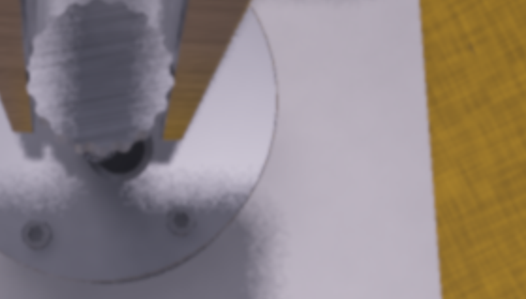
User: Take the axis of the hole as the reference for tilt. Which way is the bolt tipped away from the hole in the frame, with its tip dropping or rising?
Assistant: dropping

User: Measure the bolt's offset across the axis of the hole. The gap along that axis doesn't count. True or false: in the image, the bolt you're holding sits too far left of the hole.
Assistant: True

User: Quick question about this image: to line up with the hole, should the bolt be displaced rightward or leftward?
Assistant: It should be displaced rightward.

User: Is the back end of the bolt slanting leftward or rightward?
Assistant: It slants rightward.

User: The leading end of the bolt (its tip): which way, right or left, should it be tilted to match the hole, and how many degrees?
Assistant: Right, 4°

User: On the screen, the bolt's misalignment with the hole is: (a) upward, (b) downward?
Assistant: (a) upward
